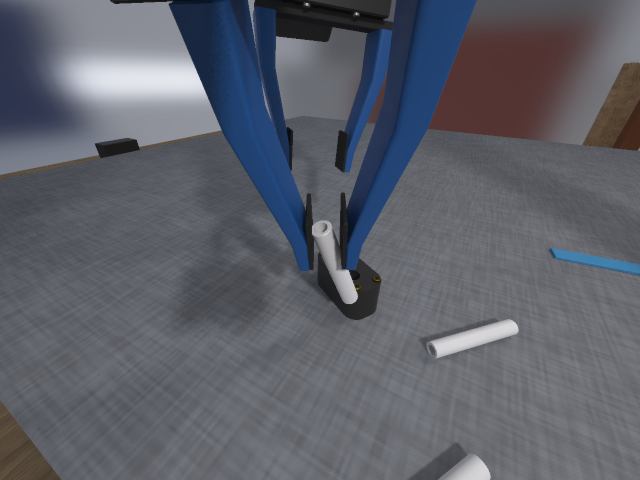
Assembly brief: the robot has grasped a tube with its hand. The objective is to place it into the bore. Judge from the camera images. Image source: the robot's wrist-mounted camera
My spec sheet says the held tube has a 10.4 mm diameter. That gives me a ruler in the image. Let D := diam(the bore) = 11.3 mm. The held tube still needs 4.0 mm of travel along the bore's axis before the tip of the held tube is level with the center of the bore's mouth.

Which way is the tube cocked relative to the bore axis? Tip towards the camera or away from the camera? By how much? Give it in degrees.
19 degrees away

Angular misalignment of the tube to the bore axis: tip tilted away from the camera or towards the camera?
Away

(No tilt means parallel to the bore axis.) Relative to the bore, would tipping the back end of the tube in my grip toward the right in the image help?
Yes

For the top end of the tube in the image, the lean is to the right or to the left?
left

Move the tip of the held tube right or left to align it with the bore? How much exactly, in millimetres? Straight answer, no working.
0.3 mm right

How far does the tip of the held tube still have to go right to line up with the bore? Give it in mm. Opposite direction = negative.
0.3

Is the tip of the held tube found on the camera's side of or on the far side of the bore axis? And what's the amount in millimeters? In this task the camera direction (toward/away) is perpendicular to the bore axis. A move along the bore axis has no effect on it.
27.1 mm to the camera's side
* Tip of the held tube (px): (349, 296)
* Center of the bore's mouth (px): (352, 274)
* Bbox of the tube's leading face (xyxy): [341, 289, 357, 304]
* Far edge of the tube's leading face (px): (349, 289)
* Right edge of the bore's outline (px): (360, 275)
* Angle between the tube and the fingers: 15 degrees
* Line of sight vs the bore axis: 51 degrees
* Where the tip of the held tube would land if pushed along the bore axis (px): (349, 301)
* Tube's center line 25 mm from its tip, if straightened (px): (353, 265)
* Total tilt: 24 degrees
